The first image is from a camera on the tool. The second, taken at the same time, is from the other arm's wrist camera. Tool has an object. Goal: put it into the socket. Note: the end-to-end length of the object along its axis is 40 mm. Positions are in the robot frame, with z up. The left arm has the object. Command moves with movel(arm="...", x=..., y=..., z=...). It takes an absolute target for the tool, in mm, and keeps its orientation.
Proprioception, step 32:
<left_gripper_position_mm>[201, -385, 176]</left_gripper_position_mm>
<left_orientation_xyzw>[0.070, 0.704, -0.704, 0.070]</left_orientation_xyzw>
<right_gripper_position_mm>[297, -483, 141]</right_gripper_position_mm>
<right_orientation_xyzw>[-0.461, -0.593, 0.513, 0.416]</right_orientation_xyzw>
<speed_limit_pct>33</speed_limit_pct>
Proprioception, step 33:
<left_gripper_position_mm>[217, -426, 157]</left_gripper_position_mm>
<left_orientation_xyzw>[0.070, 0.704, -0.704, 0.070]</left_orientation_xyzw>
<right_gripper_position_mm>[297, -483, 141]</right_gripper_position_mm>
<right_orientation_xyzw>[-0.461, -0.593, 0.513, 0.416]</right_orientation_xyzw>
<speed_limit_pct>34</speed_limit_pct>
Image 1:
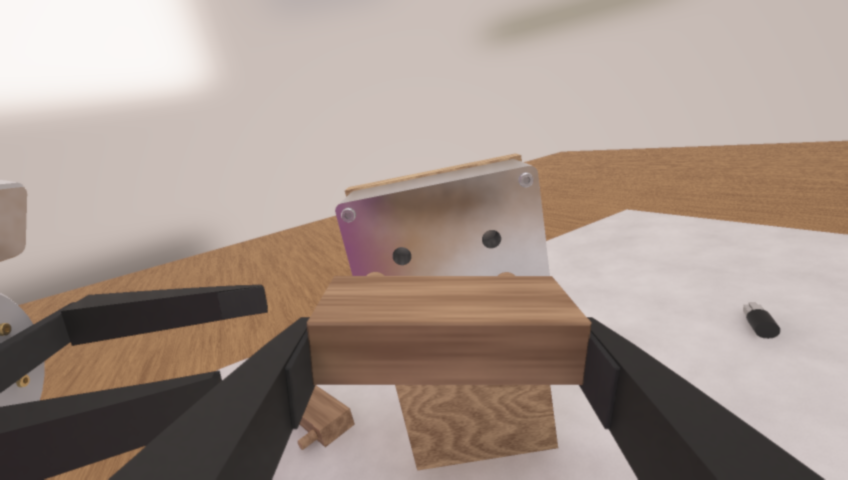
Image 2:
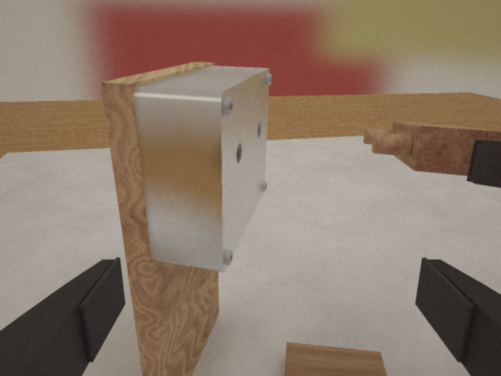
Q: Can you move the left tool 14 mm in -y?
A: movel(arm="left", x=217, y=-440, z=157)

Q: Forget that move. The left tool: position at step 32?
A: [201, -385, 176]
